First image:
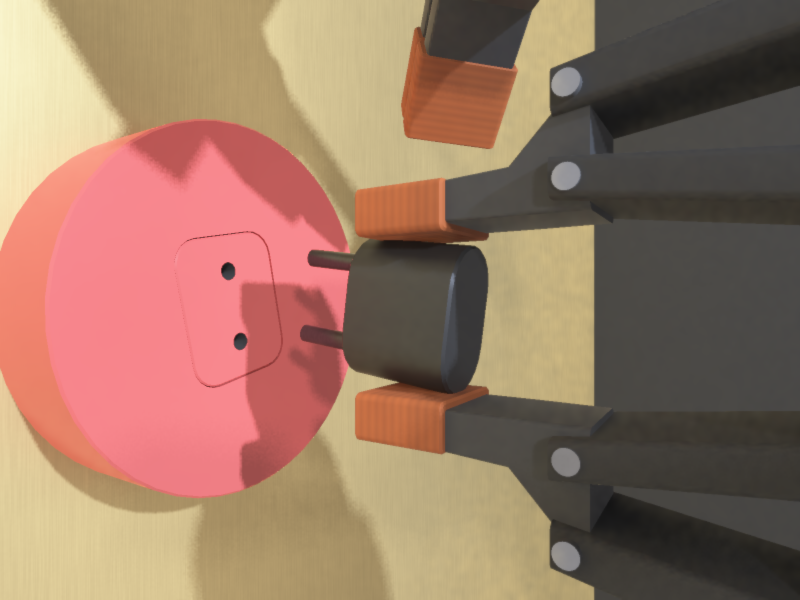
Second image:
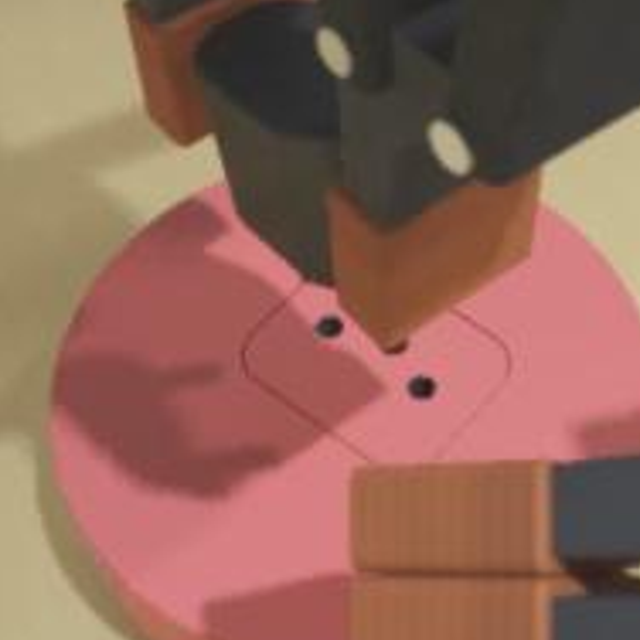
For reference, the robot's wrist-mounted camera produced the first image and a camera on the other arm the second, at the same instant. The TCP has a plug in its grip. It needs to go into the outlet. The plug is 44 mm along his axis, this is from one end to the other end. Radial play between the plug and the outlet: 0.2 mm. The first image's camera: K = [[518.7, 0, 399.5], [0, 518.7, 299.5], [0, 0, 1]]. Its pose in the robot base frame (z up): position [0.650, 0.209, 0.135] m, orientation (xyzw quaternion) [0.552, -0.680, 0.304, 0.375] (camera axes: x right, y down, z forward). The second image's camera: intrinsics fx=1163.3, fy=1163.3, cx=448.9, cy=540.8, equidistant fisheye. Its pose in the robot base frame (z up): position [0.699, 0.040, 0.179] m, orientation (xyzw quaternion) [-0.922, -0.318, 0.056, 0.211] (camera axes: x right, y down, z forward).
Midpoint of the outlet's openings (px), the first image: (234, 306)
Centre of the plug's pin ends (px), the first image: (308, 295)
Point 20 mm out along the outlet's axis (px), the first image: (289, 307)
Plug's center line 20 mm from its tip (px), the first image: (373, 305)
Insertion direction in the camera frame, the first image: [-0.85, 0.00, 0.53]
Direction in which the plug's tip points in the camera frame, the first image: [-0.85, -0.13, 0.51]
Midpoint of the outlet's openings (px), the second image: (374, 356)
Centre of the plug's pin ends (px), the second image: (352, 309)
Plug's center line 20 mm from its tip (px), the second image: (332, 208)
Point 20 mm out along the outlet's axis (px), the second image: (371, 279)
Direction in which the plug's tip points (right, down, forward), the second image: [0.07, 0.50, 0.86]
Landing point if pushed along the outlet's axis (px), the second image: (358, 387)
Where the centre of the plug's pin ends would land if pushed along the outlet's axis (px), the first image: (251, 295)

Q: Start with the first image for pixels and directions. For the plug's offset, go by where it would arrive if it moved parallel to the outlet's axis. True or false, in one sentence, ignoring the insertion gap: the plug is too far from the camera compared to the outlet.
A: True, it is too far from the camera.

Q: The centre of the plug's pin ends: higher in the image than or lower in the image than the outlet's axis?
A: Higher

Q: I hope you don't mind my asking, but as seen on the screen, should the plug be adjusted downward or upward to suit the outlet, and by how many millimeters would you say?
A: Downward, 3.0 mm

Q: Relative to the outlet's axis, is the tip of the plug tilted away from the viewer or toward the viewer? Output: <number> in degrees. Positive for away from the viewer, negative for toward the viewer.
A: -1

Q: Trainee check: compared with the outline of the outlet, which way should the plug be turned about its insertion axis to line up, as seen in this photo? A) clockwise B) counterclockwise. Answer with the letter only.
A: B

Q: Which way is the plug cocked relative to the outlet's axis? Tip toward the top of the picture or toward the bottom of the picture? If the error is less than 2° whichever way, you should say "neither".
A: Up

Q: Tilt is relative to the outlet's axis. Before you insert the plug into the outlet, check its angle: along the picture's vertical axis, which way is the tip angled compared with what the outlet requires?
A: Up
